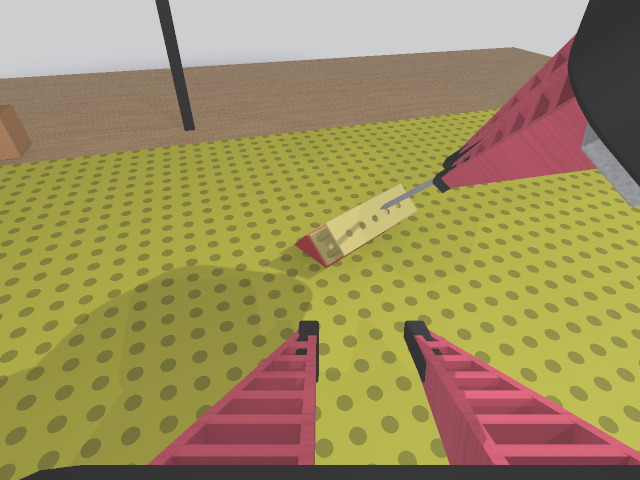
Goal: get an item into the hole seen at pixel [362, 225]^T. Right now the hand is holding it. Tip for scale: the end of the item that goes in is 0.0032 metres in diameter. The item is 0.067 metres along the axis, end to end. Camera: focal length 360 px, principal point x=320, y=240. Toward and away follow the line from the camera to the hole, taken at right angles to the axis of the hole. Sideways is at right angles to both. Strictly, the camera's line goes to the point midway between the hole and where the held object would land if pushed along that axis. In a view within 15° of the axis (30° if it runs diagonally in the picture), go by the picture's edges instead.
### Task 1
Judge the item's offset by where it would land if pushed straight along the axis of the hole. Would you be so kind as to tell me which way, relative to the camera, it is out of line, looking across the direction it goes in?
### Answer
Away from the camera
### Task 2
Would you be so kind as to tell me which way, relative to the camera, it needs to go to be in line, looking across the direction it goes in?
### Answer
Toward the camera
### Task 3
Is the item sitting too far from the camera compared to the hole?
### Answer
Yes
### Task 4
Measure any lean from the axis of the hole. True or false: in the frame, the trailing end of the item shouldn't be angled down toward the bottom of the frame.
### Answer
True
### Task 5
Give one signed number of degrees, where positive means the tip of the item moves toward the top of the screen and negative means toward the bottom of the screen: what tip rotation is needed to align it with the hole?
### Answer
-4
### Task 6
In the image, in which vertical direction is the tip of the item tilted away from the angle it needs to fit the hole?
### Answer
Up
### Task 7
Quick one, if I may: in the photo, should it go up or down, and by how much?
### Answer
Down, 2.8 mm
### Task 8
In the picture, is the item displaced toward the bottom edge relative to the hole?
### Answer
No
